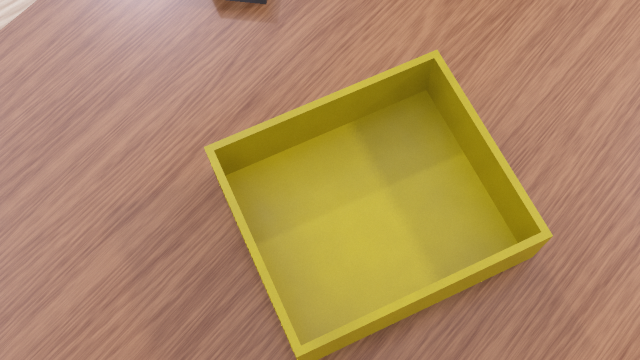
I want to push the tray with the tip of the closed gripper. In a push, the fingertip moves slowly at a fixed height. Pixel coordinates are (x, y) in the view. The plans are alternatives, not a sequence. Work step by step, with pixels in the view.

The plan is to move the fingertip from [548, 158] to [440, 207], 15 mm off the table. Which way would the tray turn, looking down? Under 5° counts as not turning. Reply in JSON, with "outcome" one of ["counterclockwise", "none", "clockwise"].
Center of mass: [370, 207]
Looking along the push, its line passes 17 mm left of the center of mass.
Pushing on the left turns it clockwise.
Answer: {"outcome": "clockwise"}

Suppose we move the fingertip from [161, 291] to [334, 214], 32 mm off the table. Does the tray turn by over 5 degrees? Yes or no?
Center of mass: [370, 207]
Looking along the push, its line passes 2 mm right of the center of mass.
That leaves almost no lever to turn it.
Answer: No

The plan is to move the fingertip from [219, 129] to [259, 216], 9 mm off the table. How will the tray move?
Center of mass: [370, 207]
Looking along the push, its line passes 55 mm right of the center of mass.
Pushing on the right turns it counterclockwise.
Answer: It slides, and turns counterclockwise by about 20° (seen from above).

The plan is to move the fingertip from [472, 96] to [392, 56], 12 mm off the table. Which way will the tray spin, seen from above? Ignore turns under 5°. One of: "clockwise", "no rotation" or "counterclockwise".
Center of mass: [370, 207]
Looking along the push, its line passes 87 mm right of the center of mass.
Pushing on the right turns it counterclockwise.
Answer: counterclockwise

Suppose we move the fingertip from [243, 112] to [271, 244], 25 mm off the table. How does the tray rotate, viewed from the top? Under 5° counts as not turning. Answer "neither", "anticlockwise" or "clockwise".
Center of mass: [370, 207]
Looking along the push, its line passes 55 mm right of the center of mass.
Pushing on the right turns it counterclockwise.
Answer: anticlockwise
